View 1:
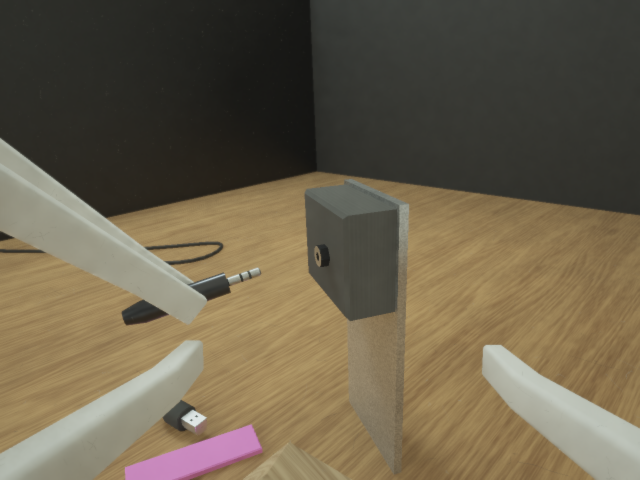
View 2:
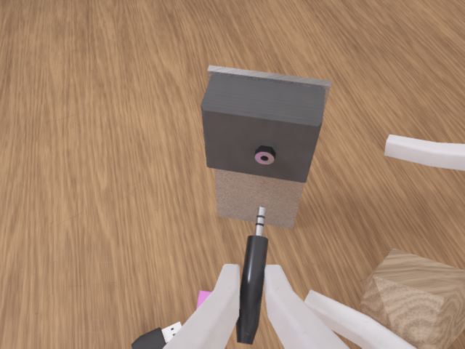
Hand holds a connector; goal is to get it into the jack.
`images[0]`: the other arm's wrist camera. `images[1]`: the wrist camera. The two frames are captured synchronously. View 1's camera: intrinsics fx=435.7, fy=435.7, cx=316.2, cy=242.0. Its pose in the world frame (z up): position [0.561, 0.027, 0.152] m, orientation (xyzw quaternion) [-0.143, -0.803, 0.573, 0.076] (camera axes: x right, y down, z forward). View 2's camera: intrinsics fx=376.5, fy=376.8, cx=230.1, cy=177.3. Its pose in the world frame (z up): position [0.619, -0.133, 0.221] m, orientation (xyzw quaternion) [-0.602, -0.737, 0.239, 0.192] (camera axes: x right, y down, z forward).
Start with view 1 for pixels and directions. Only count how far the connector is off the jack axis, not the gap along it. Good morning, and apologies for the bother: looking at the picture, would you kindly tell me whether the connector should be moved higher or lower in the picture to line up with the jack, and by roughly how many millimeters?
Higher, by 2.3 mm
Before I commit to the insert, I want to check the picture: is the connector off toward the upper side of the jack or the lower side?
It's off toward the lower side in the picture.
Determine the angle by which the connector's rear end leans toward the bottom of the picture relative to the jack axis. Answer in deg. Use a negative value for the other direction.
10
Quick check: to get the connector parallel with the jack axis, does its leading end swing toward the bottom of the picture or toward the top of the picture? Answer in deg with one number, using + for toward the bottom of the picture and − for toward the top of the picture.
10
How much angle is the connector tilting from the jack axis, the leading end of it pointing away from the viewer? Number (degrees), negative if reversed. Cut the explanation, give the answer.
-1
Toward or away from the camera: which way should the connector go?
Away from the camera
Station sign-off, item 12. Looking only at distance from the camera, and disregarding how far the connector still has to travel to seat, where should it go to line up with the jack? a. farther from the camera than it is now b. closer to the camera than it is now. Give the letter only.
a
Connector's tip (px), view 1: (260, 271)
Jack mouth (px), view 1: (317, 256)
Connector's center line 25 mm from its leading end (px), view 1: (200, 291)
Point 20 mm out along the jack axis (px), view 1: (272, 263)
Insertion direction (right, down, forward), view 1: [0.95, -0.14, 0.29]
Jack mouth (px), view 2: (264, 158)
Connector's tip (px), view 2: (261, 207)
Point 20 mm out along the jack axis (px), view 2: (257, 193)
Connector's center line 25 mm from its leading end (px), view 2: (254, 265)
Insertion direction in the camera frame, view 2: [0.20, -0.80, 0.57]
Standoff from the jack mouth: 25.9 mm
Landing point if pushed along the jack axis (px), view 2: (270, 160)
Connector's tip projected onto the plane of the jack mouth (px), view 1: (320, 261)
